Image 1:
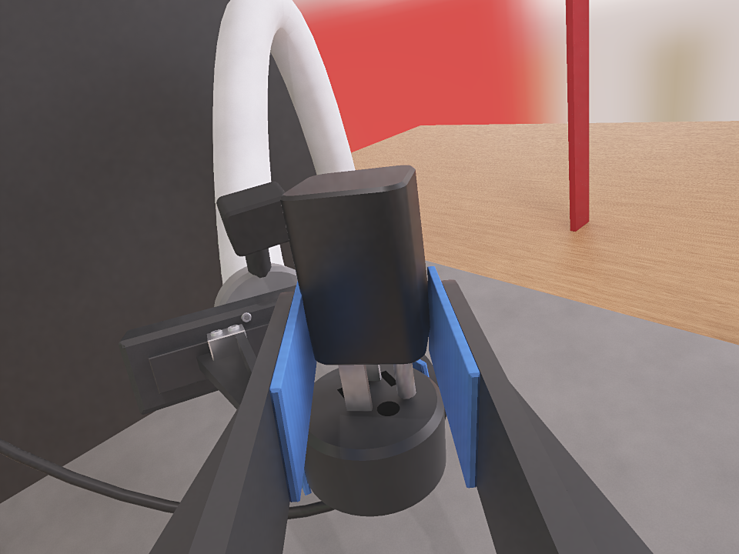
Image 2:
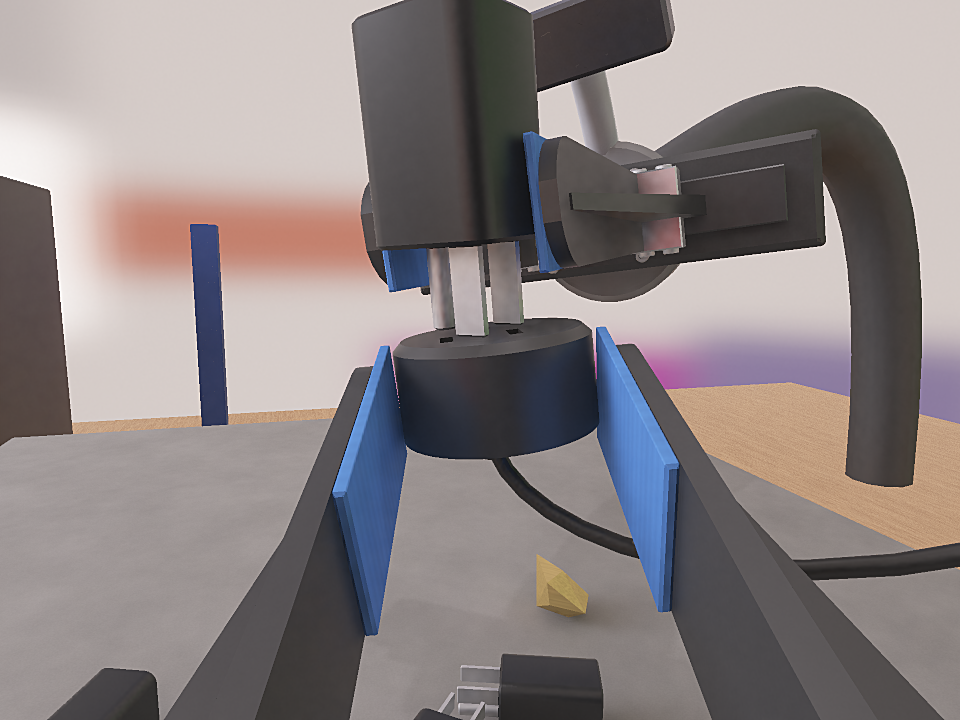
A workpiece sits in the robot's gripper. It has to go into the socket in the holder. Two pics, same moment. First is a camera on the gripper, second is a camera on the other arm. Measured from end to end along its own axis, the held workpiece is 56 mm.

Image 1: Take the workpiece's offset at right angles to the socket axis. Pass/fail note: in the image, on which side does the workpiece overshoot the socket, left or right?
Right
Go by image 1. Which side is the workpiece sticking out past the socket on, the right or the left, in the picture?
right
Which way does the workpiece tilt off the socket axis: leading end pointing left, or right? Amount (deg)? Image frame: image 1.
right, 3 deg
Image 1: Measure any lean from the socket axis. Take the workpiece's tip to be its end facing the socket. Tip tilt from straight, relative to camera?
2° toward the camera.
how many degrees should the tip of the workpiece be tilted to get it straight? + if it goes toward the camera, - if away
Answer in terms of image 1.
-2°
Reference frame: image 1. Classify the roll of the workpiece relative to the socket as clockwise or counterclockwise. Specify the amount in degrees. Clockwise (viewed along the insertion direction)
counterclockwise, 51 deg
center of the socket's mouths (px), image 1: (377, 396)
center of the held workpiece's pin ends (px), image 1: (384, 394)
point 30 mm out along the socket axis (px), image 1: (366, 292)
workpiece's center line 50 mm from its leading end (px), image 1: (354, 206)
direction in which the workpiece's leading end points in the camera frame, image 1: [0.14, 0.92, 0.37]
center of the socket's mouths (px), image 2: (478, 332)
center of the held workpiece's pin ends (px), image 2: (469, 329)
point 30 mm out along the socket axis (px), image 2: (459, 173)
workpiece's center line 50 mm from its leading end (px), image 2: (446, 53)
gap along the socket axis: 1 mm
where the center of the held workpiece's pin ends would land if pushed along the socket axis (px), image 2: (470, 332)
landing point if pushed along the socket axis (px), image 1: (384, 396)
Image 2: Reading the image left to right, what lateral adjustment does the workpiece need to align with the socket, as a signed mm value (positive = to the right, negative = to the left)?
+2 mm
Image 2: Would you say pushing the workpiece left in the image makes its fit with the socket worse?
Yes
